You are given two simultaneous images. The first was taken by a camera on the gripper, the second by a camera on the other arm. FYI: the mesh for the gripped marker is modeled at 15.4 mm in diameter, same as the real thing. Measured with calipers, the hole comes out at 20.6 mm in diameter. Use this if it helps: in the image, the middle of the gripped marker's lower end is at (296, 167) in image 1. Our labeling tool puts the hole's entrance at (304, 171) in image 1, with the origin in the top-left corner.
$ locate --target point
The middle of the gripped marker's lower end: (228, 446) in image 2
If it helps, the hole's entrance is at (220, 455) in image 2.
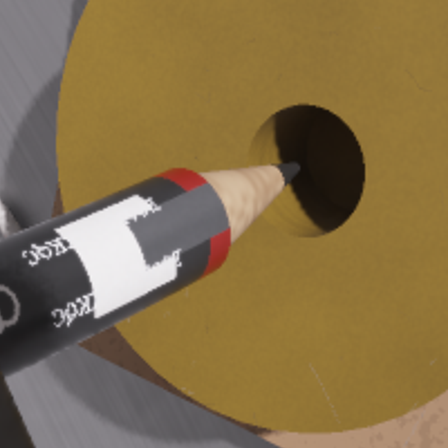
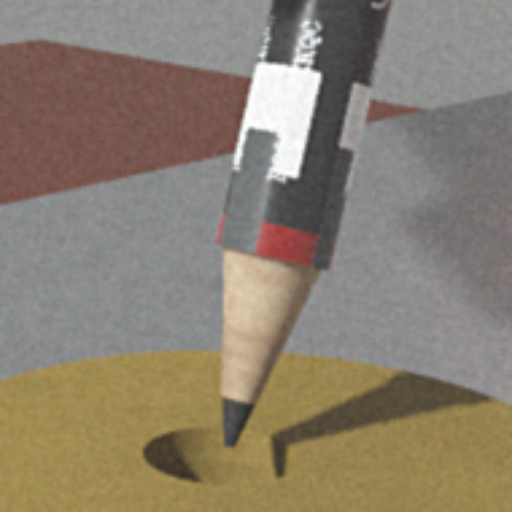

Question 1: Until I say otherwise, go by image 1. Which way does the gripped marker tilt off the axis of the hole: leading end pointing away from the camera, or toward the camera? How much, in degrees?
Toward, 17°

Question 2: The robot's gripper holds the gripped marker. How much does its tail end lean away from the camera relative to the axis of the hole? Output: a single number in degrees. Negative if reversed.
17

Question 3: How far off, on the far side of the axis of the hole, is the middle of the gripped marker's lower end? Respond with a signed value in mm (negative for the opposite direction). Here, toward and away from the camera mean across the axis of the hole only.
0.6

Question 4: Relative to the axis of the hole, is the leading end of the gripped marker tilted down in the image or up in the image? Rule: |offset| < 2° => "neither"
Up

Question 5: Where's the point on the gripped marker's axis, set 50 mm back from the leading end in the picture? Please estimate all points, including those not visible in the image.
(52, 285)

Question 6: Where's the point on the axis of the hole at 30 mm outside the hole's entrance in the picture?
(220, 199)

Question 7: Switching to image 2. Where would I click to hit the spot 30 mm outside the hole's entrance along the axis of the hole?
(229, 234)

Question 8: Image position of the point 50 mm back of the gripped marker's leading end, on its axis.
(314, 76)

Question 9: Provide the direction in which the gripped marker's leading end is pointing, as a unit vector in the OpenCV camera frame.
[-0.23, 0.97, -0.03]

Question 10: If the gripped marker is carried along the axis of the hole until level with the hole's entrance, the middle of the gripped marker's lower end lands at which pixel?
(228, 456)

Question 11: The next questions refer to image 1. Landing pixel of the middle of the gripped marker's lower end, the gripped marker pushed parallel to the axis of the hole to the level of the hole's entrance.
(299, 166)

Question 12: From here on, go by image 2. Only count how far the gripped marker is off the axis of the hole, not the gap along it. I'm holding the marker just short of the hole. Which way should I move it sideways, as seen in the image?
Left.

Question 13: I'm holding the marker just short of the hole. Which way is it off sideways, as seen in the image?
Right.

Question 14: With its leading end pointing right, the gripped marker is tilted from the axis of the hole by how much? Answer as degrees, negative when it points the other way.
-11

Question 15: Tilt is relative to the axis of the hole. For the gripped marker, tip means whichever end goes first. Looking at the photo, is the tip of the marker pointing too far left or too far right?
It's pointing too far left.
